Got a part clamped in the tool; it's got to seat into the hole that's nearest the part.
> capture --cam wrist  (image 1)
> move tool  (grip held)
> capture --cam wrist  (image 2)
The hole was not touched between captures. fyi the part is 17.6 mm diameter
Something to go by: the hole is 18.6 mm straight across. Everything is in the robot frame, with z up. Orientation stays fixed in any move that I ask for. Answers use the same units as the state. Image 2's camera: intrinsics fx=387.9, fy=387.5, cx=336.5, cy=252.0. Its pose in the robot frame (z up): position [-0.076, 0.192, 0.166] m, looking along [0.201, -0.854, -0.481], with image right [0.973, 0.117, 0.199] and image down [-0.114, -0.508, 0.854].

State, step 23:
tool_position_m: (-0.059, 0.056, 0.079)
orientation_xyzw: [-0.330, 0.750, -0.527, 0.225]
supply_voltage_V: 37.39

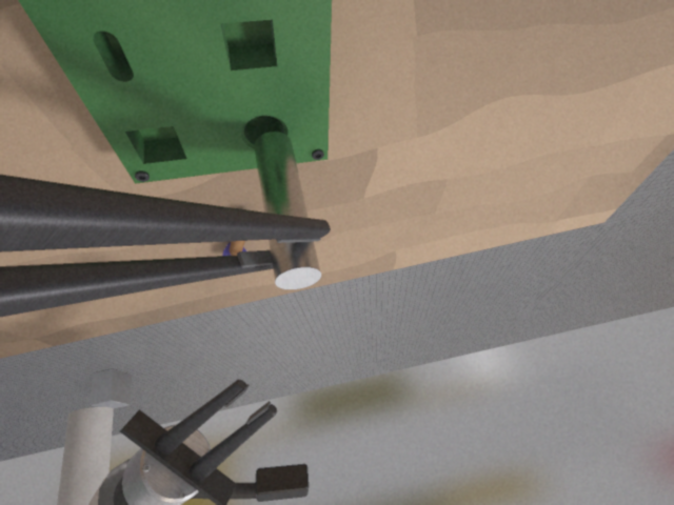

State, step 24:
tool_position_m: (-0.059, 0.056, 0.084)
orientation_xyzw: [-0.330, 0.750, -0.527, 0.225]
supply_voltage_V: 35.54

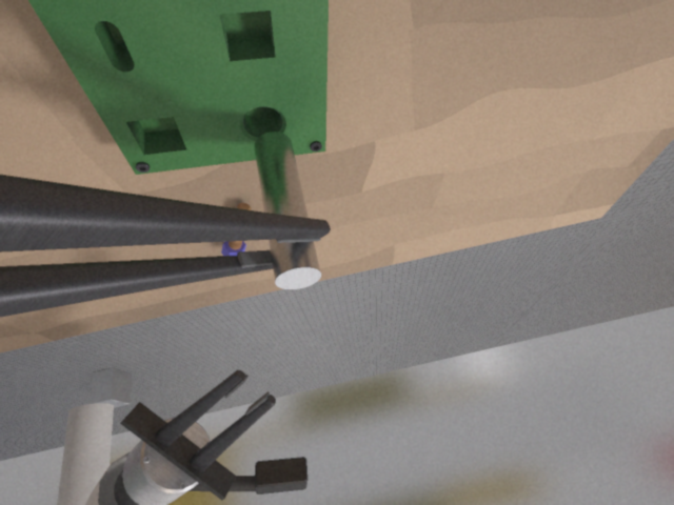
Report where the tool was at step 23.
(-0.059, 0.056, 0.079)
